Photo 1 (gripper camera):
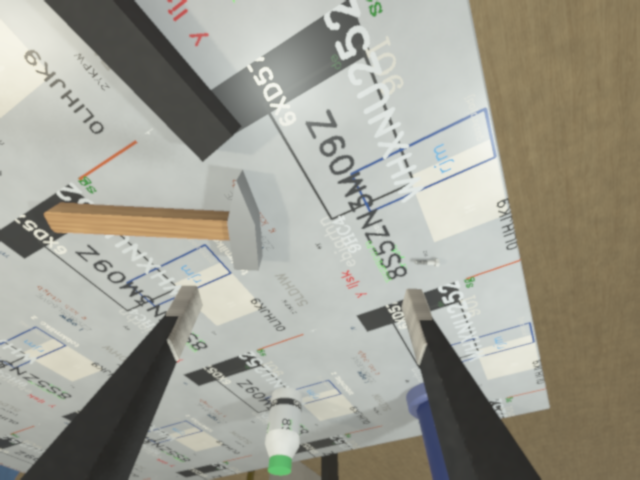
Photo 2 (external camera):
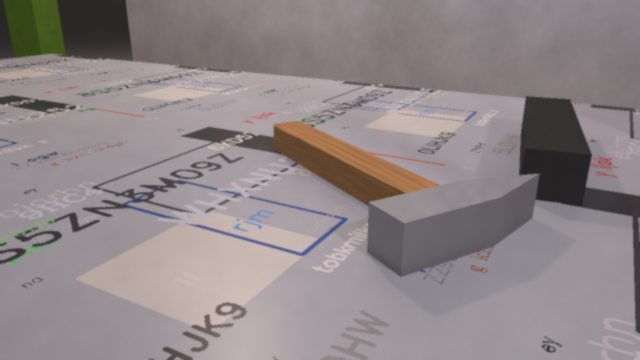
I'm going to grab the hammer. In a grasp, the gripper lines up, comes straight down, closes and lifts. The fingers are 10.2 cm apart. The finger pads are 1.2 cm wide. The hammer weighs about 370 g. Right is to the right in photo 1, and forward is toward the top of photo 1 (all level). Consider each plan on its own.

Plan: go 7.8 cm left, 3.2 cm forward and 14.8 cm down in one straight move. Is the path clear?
No

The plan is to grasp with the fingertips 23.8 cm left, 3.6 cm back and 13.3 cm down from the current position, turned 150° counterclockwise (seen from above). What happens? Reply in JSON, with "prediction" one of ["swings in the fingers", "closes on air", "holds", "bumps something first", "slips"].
{"prediction": "slips"}

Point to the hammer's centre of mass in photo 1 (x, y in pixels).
(235, 230)

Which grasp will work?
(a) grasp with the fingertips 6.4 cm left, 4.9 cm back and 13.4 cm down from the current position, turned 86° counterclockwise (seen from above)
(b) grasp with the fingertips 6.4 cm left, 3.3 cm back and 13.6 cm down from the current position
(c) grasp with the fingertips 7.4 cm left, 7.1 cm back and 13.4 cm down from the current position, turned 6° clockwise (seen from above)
(c)

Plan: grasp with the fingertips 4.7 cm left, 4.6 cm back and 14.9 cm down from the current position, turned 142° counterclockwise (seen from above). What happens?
A finger hits the table on the way in.

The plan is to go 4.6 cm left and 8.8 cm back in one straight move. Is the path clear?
Yes.

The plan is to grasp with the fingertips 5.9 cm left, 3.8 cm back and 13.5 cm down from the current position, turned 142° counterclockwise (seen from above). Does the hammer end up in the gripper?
Yes

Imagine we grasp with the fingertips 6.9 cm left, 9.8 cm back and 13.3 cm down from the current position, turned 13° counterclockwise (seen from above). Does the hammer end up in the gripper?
No

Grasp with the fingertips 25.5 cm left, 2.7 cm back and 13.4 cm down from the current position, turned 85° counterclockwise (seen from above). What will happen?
The fingers miss it, and close on air.

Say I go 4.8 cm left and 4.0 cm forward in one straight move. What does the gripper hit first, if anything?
Nothing
